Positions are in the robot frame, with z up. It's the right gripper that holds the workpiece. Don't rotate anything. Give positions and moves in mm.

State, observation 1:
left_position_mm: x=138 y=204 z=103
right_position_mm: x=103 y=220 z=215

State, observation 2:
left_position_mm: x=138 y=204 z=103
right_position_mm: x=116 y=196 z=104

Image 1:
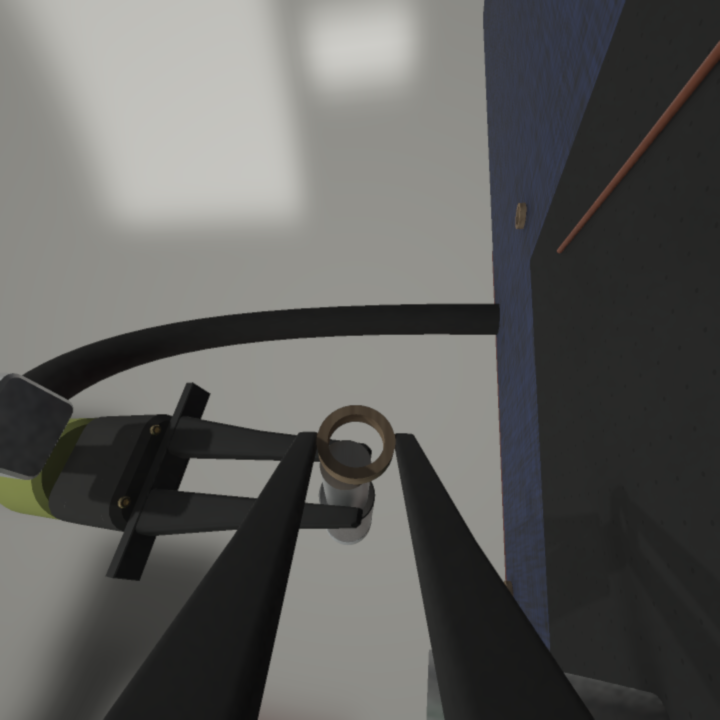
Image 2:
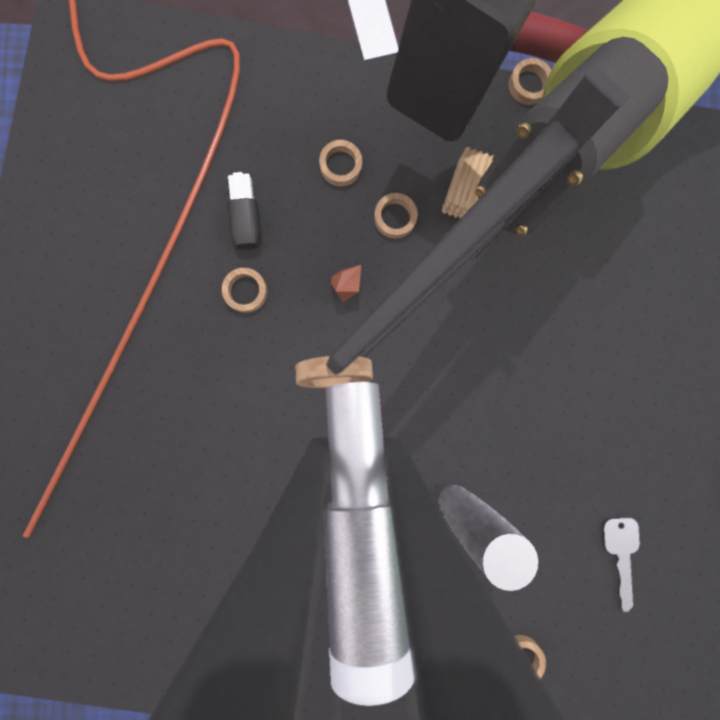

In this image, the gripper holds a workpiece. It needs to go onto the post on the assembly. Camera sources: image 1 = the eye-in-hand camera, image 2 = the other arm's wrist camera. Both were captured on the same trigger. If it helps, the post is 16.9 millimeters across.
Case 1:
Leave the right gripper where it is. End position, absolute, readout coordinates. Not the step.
x=116 y=196 z=104
